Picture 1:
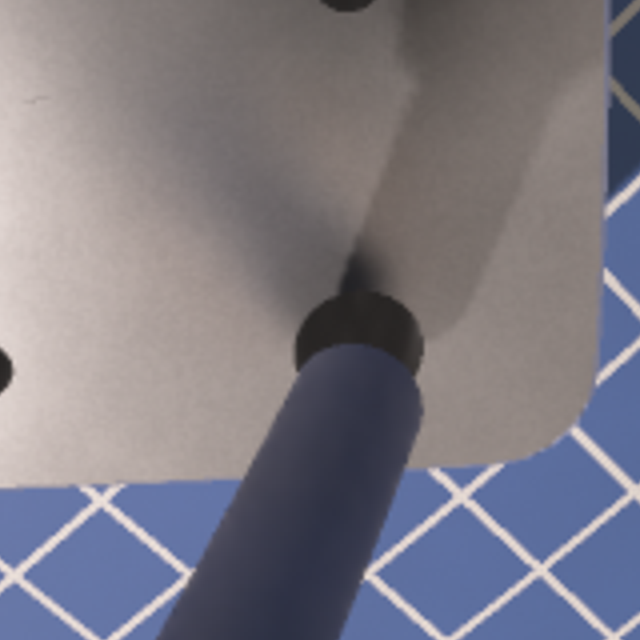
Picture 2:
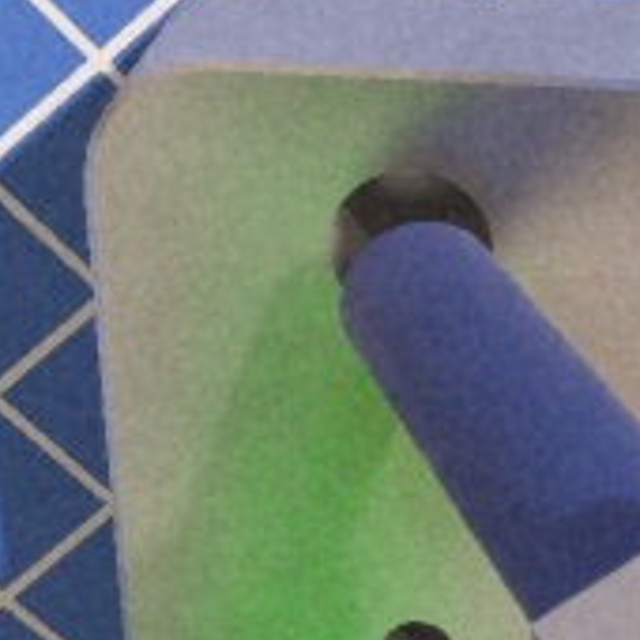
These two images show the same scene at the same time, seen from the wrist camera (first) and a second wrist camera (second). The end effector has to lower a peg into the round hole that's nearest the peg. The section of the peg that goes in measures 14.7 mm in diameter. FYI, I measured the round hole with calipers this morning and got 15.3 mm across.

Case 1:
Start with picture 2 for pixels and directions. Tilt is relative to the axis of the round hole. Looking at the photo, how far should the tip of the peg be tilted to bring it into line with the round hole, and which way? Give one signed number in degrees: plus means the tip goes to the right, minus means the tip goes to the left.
16.8°

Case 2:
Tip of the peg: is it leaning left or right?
Left.

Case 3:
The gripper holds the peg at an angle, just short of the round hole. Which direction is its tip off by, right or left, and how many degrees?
Left, 16.8 degrees

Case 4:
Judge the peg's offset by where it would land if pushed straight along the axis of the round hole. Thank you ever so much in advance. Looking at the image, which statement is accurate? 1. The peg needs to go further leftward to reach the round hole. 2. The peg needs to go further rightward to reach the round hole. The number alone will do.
1
